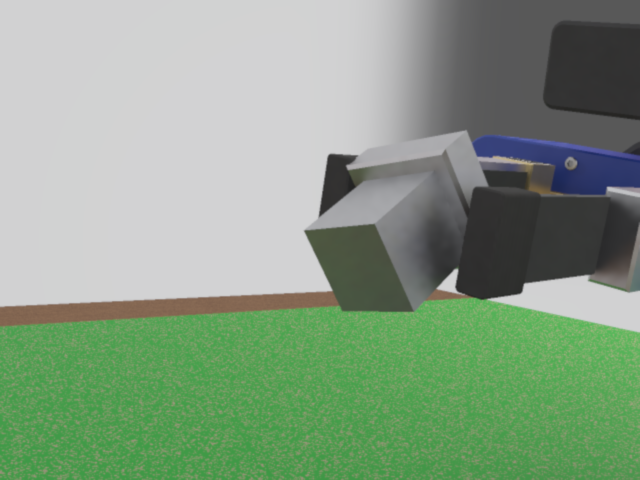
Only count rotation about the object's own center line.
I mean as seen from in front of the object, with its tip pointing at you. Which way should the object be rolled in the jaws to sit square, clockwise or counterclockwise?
clockwise
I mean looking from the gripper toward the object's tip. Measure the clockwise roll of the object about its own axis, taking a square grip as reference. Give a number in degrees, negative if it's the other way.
16.2
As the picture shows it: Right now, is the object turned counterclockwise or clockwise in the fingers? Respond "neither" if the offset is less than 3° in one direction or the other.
counterclockwise
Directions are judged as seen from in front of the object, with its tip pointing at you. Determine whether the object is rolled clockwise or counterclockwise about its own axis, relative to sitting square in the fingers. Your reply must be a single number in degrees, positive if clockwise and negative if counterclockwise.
-16.2
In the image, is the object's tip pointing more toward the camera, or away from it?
toward
